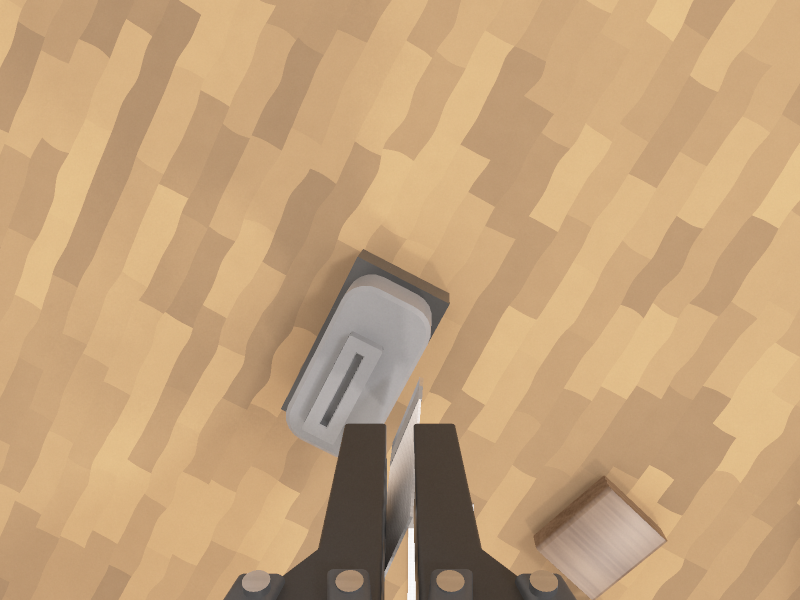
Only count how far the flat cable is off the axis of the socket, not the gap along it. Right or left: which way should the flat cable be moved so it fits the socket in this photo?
left
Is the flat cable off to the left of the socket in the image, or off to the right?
It's off to the right.
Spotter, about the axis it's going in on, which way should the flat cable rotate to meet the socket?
Clockwise
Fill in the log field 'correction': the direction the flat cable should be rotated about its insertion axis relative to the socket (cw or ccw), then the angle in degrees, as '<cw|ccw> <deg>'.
cw 8
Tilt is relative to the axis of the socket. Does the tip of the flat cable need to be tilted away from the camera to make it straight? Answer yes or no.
yes
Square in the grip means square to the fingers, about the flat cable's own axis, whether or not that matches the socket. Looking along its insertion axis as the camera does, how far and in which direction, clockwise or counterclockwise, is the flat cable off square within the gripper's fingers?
It's 19° clockwise off square in the fingers.
